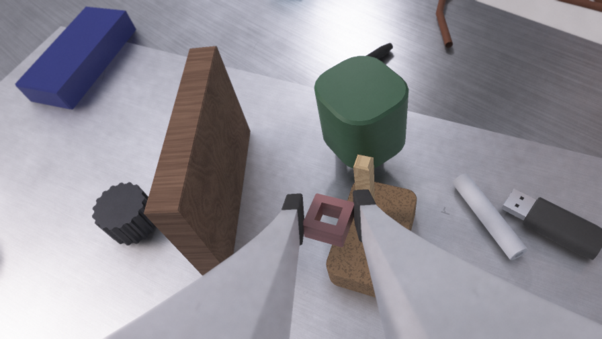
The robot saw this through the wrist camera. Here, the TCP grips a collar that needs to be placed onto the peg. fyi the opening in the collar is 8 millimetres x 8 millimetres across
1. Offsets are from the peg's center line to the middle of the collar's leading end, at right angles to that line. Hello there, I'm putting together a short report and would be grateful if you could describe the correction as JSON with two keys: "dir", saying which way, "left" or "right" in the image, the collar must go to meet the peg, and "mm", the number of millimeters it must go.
{"dir": "right", "mm": 16.2}

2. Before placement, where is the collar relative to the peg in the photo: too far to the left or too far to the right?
It's too far to the left.

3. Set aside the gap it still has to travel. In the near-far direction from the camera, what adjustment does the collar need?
Move it farther from the camera.

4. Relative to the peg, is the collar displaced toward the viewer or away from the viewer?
Toward the viewer

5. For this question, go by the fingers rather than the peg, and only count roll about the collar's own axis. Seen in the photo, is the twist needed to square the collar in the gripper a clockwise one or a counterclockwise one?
It's a counterclockwise twist.

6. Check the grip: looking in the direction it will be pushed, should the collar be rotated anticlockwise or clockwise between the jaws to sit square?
It should be rotated anticlockwise between the jaws.

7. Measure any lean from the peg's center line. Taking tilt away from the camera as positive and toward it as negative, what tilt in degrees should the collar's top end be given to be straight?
-7°

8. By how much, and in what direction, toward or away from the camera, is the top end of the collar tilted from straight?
7° away from the camera

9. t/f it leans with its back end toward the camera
false

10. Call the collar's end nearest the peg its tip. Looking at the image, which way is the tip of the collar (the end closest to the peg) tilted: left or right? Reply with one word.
left
